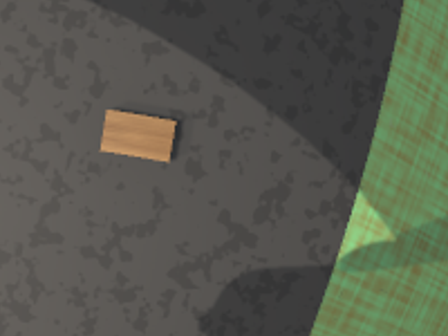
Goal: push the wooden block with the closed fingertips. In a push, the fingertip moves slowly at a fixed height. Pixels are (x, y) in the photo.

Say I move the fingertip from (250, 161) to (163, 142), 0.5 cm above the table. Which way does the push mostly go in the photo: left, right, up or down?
left

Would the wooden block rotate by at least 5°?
No.
